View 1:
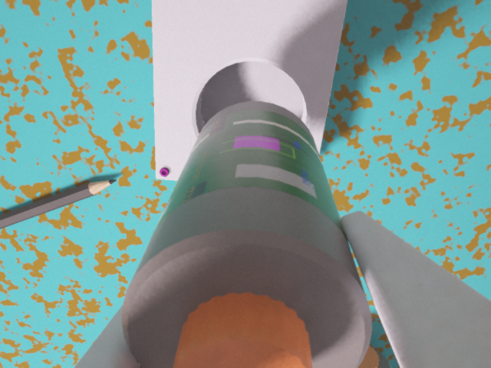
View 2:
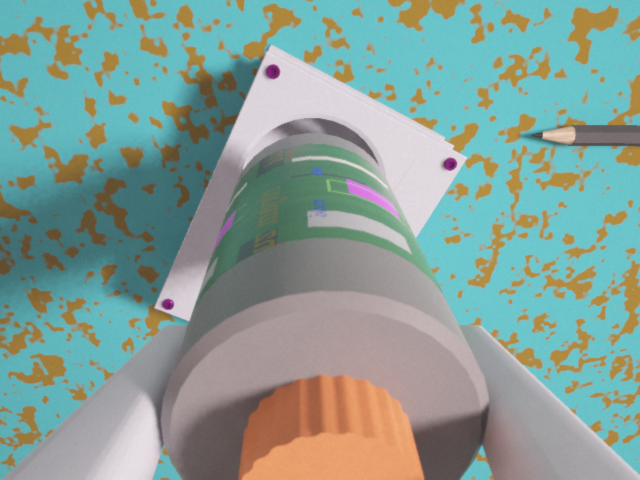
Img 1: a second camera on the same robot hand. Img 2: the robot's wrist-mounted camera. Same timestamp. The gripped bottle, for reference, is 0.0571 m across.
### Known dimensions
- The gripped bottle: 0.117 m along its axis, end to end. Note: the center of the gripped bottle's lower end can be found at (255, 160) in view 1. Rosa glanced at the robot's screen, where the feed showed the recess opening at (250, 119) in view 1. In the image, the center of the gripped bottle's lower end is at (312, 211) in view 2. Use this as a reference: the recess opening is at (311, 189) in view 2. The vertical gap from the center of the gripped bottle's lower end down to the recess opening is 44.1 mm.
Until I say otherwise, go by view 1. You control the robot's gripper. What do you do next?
Shift the gripped bottle 3.8 mm to the left and 6.2 mm toward the viewer. Then push it straight in.
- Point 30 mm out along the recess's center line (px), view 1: (249, 137)
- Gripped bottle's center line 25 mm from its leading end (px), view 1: (254, 184)
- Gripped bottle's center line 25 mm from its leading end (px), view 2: (314, 241)
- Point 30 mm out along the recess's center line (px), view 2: (313, 214)
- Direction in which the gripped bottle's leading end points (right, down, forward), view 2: [-0.04, -0.43, 0.90]
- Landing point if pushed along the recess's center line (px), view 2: (310, 173)
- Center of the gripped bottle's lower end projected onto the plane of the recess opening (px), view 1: (256, 130)
